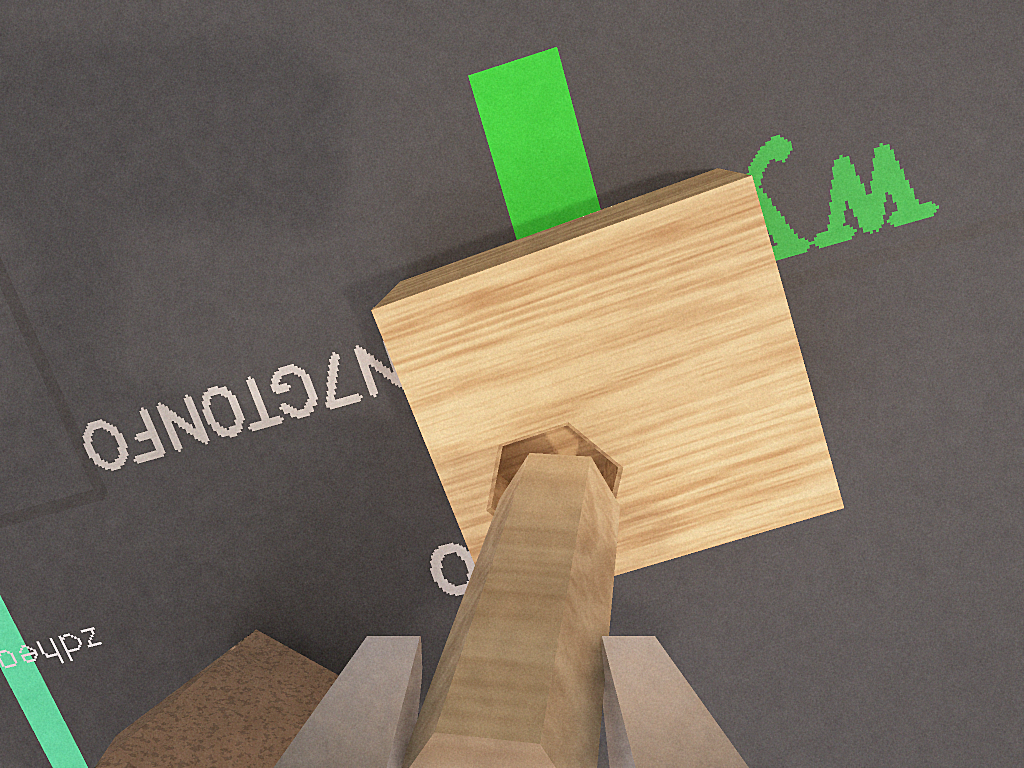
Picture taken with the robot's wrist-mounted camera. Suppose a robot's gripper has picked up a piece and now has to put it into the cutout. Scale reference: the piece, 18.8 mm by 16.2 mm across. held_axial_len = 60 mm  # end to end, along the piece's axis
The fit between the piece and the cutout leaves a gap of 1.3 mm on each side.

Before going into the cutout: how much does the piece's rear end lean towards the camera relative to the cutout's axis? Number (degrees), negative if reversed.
-3.4

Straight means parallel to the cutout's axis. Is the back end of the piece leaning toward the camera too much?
No

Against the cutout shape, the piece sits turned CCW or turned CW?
CW

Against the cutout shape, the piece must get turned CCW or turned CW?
CCW

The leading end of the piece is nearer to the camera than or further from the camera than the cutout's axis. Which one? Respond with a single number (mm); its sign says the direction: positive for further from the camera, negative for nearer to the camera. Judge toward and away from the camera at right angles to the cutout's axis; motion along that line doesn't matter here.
-0.2

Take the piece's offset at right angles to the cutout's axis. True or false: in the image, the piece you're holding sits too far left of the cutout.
False

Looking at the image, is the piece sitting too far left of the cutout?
No

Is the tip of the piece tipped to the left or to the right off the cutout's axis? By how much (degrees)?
right, 6.8 degrees

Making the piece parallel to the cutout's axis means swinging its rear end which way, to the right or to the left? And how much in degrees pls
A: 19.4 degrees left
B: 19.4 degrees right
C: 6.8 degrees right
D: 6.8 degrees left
C
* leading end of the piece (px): (559, 502)
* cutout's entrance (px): (554, 489)
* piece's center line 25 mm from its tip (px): (538, 593)
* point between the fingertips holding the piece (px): (510, 652)
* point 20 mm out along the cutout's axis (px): (554, 546)
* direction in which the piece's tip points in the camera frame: [0.16, -0.34, 0.93]
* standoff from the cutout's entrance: 5.8 mm
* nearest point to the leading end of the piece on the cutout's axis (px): (554, 504)
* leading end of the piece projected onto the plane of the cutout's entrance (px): (559, 487)
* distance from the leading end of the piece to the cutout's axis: 0.9 mm
